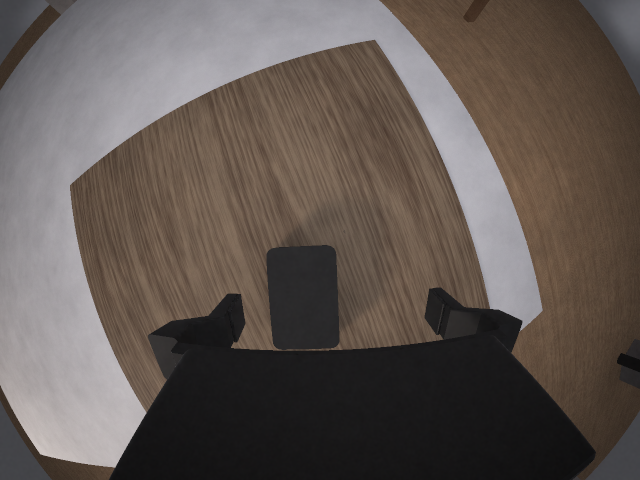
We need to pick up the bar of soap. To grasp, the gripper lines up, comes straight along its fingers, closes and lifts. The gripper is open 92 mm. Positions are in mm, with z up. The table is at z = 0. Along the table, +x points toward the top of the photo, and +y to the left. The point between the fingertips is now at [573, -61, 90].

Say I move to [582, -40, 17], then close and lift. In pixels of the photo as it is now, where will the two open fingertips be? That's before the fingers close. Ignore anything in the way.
[243, 272] and [362, 271]

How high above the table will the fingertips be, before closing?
17 mm

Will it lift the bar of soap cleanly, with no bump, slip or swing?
Yes
